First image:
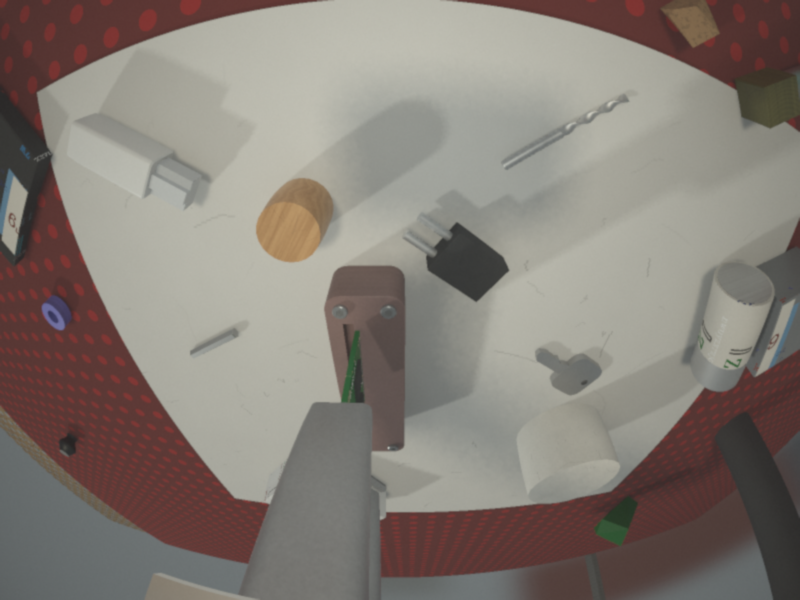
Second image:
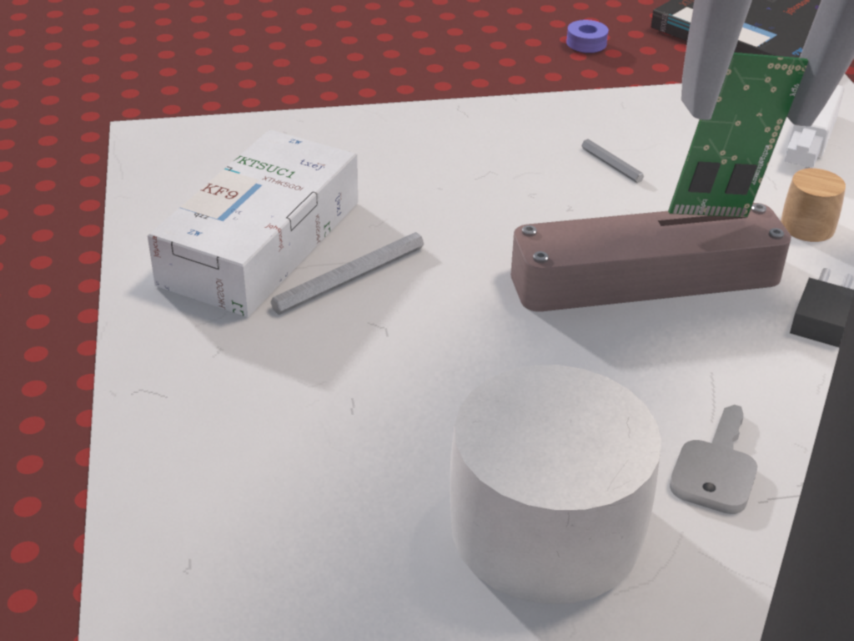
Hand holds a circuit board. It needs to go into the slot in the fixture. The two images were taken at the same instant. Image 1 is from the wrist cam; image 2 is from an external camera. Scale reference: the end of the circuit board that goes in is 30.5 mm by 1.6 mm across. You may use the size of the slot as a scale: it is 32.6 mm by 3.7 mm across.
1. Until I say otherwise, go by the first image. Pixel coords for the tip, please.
[360, 366]
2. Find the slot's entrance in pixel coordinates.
[352, 358]
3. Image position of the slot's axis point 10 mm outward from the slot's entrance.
[349, 378]
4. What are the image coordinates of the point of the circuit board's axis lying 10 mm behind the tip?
[357, 384]
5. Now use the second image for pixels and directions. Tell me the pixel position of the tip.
[707, 214]
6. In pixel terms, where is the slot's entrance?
[702, 219]
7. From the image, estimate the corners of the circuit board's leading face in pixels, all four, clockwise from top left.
[667, 211], [746, 215], [747, 217], [669, 214]
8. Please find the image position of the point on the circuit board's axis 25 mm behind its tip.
[730, 153]
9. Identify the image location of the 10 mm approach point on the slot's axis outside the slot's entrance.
[707, 195]
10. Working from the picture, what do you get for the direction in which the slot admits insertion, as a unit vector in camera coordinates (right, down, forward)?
[-0.02, 0.77, 0.63]
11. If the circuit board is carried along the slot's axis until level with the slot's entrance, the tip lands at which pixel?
[706, 224]
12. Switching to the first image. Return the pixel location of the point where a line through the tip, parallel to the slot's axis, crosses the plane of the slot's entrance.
[361, 357]
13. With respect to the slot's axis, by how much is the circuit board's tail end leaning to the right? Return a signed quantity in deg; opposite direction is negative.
-1.8
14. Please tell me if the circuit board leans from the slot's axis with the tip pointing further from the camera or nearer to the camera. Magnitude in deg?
further, 8.9°
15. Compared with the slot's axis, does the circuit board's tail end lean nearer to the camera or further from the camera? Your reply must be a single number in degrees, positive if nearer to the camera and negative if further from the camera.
8.9
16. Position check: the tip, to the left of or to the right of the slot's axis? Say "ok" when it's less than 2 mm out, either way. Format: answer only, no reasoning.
right
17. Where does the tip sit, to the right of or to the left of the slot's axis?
right
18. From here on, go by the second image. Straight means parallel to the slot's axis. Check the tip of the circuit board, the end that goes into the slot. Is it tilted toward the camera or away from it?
Toward the camera
